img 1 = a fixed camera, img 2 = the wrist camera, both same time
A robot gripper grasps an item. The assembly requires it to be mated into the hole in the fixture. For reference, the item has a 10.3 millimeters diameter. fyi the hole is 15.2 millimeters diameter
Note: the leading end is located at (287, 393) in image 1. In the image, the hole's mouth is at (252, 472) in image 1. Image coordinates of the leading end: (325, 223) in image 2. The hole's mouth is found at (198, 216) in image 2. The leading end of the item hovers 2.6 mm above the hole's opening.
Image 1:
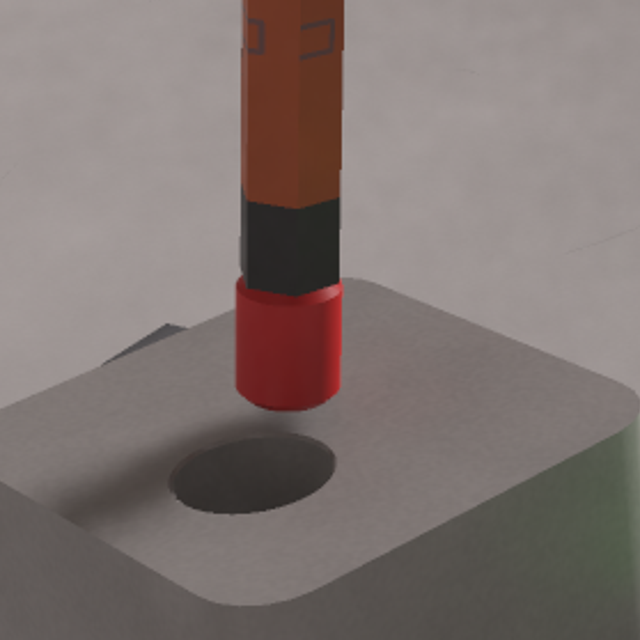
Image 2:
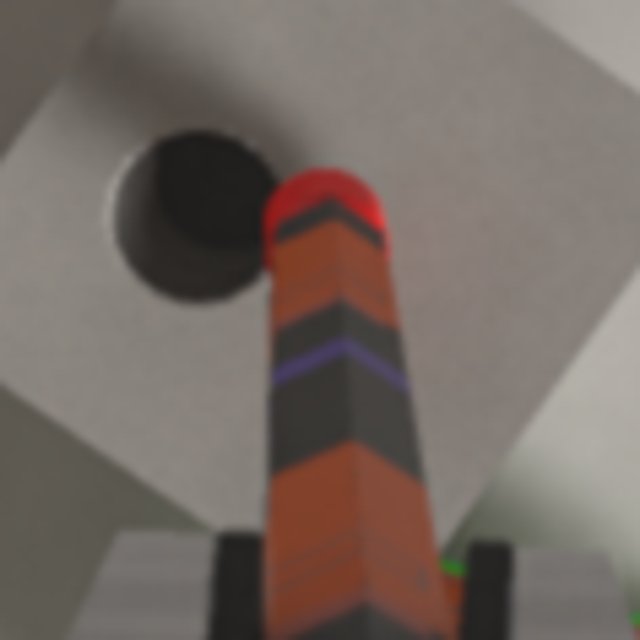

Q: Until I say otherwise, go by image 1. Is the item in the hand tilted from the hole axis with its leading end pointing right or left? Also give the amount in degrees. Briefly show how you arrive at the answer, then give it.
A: Leading end at (287, 393)
30 mm back along its center line: (291, 104)
If it were straight, that would be at (250, 107)
The difference has a component of 41.2 px right
At about 10.69 px/mm, that's 41.2 / 10.69 = 3.9 mm
Its back end leans asin(3.9 / 30) = 7° that way, so its leading end points left
=> Left, 7°

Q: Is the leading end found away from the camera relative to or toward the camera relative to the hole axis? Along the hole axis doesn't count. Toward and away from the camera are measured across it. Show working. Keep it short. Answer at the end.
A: Leading end at (287, 393), hole at (252, 472)
Gap along the axis ≈ 2.6 mm
Pushed straight in, it lands at (290, 416)
Its miss has a component of 49.0 px away from the camera
Scale that way ≈ 4.78 px/mm
Offset = 49.0 / 4.78 = 10.3 mm
=> Away

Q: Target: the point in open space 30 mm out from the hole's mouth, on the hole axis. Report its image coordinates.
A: (212, 178)

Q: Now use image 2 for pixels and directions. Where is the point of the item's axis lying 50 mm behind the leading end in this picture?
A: (335, 386)

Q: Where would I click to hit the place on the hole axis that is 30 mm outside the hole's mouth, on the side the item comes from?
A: (166, 256)

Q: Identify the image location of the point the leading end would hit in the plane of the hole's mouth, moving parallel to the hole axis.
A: (325, 220)

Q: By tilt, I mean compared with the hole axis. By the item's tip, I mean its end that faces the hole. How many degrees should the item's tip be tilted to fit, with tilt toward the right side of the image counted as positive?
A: 2°

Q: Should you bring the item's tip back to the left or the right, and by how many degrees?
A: The right, 2°
